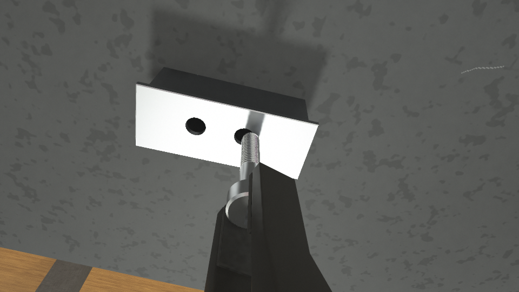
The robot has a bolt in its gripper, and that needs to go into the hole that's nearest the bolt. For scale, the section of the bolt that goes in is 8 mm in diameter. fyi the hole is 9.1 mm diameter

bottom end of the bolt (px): (250, 140)
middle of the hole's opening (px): (244, 137)
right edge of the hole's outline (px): (254, 138)
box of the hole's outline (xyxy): [233, 128, 254, 145]
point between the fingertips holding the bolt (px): (254, 197)
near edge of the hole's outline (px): (245, 128)
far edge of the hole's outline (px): (242, 145)
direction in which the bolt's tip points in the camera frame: [-0.02, -0.50, 0.87]
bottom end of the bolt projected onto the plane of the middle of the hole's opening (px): (250, 138)
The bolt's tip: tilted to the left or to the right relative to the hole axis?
left
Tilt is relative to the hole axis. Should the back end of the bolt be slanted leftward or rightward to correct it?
It should be slanted leftward.
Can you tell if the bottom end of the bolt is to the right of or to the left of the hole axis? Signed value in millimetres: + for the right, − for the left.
3.1
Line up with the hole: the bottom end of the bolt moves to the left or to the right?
left
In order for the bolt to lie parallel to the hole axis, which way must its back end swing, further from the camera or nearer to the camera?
further
